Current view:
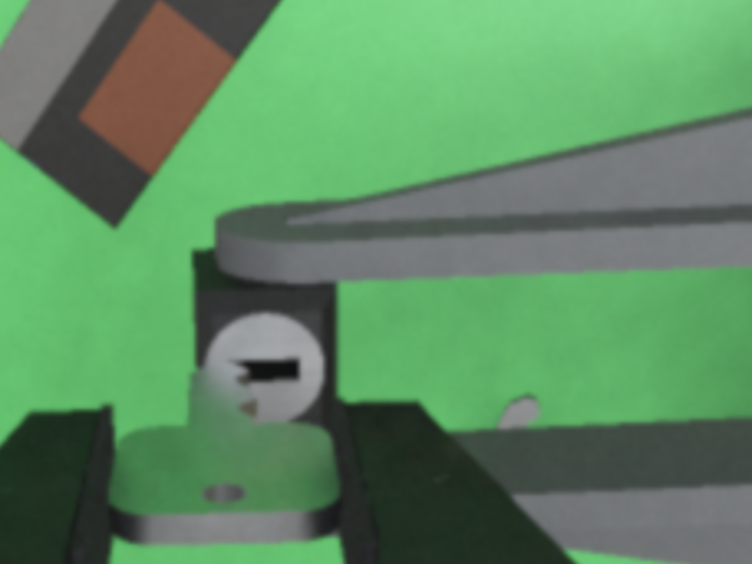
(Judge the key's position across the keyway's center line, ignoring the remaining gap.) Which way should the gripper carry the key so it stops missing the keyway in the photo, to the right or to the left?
It should carry it to the right.

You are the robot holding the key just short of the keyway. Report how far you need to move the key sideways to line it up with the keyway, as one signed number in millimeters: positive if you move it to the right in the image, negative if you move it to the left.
+4.6 mm
